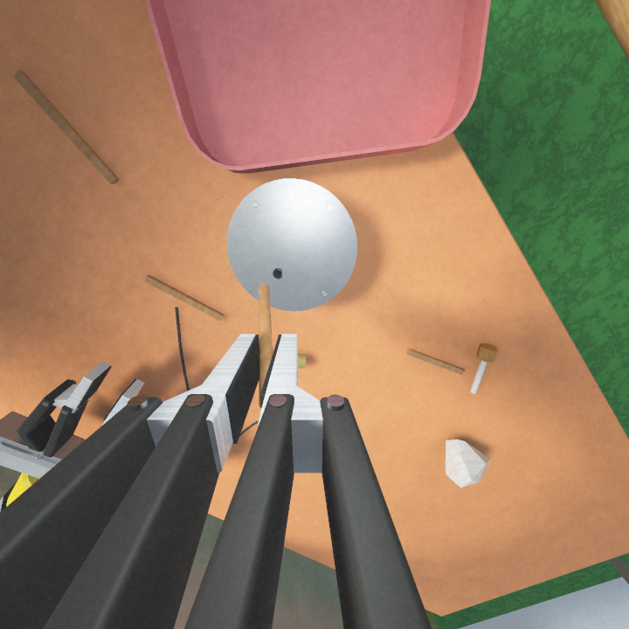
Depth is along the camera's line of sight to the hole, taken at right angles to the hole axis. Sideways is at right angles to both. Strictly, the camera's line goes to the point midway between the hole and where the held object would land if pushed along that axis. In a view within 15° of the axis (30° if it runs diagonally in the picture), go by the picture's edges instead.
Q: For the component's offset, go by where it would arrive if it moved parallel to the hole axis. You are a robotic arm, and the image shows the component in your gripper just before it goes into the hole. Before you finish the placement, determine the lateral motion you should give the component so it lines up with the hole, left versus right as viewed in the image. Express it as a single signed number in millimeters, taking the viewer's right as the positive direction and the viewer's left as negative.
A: +4 mm
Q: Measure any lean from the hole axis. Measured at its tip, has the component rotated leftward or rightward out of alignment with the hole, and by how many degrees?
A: Leftward, 14°
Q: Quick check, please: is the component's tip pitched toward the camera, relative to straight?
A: Yes
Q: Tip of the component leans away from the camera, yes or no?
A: No
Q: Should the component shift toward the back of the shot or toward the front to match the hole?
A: Toward the back
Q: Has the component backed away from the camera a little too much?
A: No
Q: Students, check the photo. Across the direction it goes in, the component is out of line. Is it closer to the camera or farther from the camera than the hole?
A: Closer
